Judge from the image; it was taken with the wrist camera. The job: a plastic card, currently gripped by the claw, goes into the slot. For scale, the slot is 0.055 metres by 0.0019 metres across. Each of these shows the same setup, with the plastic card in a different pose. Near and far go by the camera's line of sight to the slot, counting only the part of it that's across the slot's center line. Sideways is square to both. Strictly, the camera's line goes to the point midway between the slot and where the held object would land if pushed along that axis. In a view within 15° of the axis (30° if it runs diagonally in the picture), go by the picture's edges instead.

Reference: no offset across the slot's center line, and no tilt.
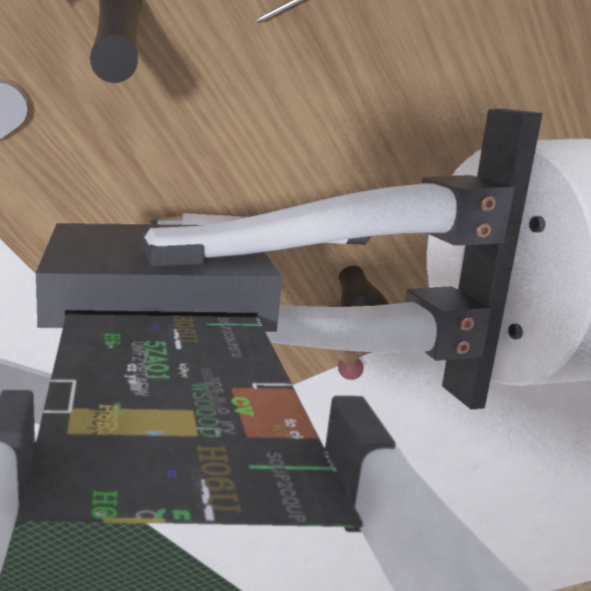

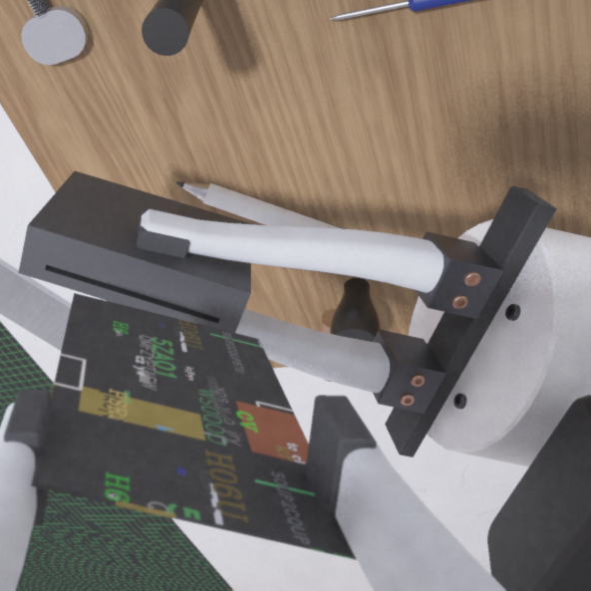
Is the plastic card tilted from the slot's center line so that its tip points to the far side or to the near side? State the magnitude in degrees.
9 deg to the far side

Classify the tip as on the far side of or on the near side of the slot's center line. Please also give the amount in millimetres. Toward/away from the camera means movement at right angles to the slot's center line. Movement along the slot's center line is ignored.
3.1 mm to the near side

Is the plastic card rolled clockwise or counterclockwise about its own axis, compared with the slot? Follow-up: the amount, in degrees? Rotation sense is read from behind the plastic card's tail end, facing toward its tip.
0 deg

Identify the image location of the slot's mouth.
[131, 293]

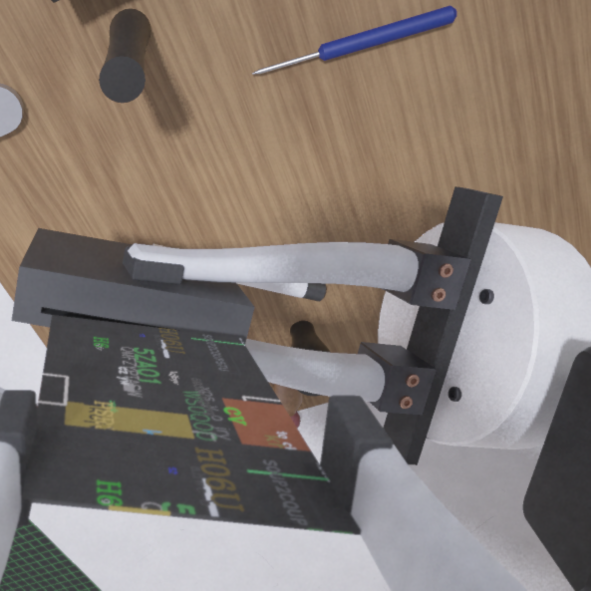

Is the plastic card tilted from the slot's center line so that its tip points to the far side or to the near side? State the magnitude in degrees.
1 deg to the near side

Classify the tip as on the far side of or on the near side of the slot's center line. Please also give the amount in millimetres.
0.8 mm to the near side

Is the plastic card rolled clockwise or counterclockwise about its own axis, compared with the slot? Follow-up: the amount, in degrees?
2 deg counterclockwise

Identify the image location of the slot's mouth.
[134, 325]

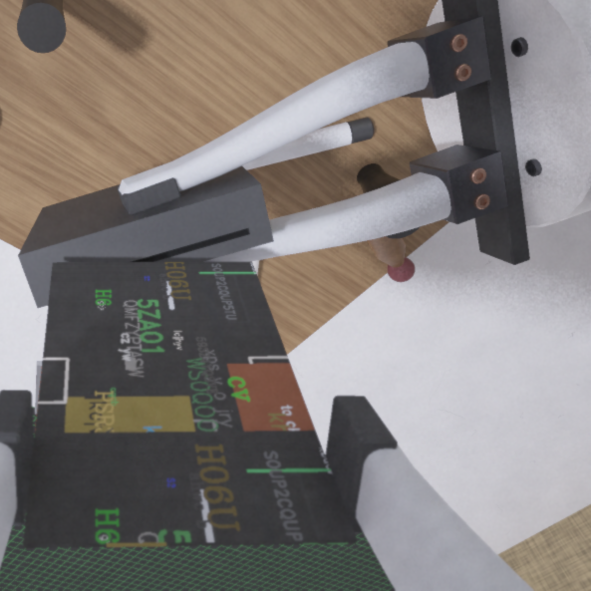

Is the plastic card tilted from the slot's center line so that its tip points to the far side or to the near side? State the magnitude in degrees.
14 deg to the near side

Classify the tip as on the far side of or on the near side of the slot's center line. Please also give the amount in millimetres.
0.3 mm to the near side

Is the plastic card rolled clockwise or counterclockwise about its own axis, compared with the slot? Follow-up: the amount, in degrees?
18 deg clockwise

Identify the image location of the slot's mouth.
[152, 258]

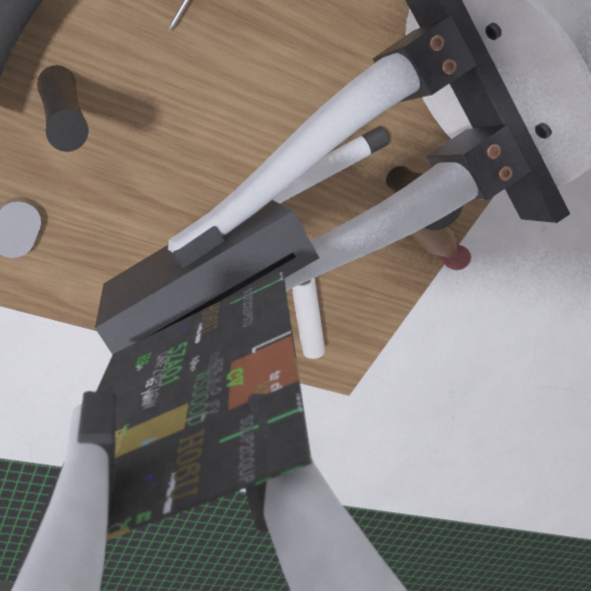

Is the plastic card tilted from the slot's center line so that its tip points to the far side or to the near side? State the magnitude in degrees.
2 deg to the near side

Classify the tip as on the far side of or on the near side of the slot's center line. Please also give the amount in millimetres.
2.9 mm to the near side

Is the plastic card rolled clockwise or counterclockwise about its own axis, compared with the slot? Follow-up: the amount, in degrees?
1 deg clockwise

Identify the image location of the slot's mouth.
[213, 301]

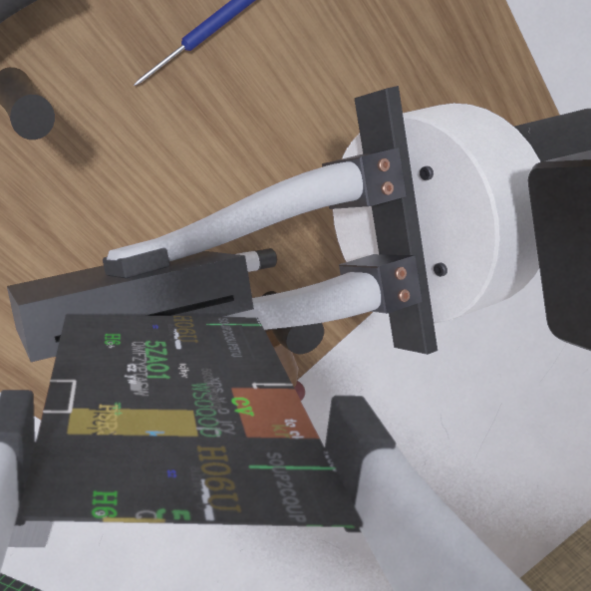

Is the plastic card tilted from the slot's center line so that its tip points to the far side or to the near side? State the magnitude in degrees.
6 deg to the far side

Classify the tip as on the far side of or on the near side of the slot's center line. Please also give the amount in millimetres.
1.4 mm to the far side

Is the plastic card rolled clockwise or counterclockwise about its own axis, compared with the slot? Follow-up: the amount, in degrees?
10 deg clockwise

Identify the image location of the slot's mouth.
[146, 318]

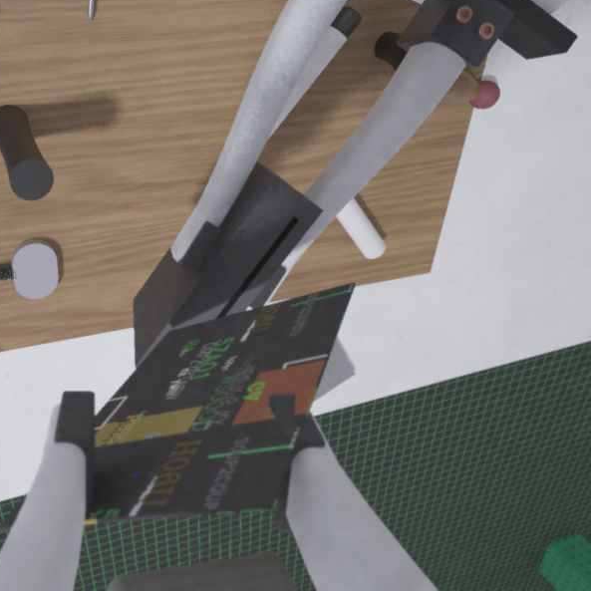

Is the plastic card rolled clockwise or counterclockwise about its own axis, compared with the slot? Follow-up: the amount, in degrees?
31 deg clockwise

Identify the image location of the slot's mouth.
[236, 295]

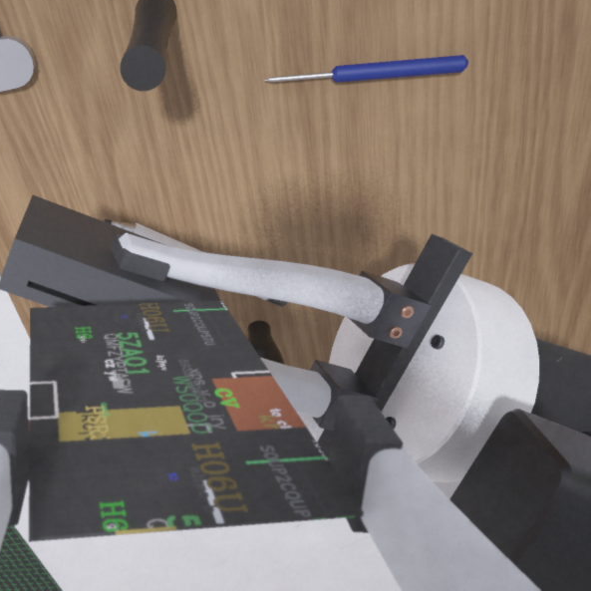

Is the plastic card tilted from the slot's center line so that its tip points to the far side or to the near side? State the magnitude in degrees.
3 deg to the near side

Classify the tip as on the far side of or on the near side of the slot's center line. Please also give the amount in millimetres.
8.1 mm to the near side

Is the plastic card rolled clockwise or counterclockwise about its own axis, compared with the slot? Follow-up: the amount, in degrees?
21 deg counterclockwise

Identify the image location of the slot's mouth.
[113, 313]
